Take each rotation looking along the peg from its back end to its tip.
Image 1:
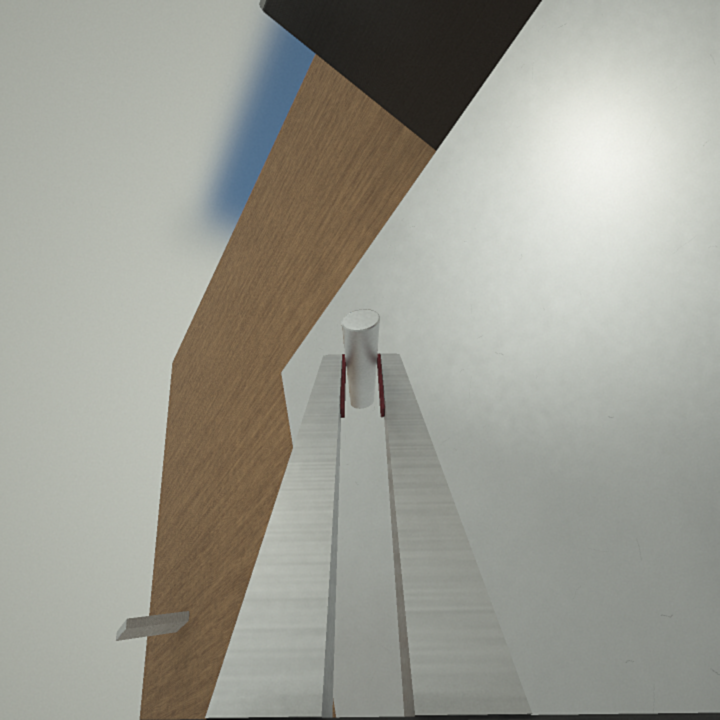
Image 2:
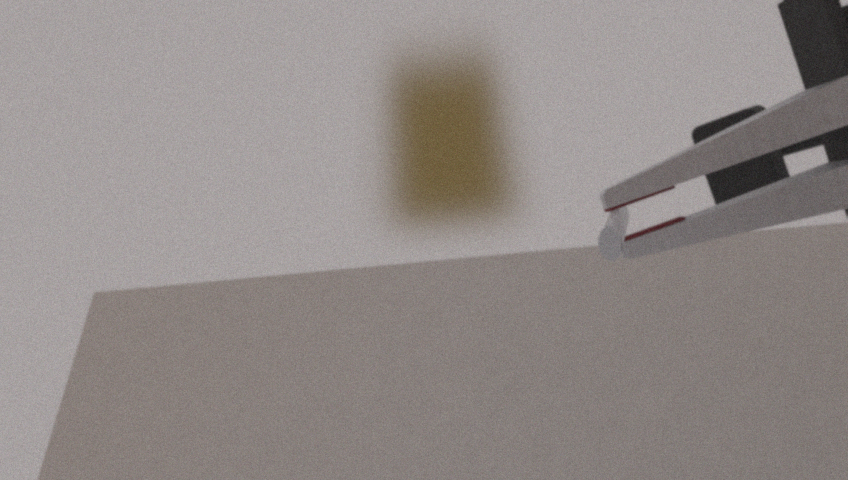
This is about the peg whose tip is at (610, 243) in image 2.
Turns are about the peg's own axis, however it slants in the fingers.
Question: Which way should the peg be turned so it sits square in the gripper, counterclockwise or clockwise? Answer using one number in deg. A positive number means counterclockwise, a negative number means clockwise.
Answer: -13
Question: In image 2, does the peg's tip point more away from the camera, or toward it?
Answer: Toward
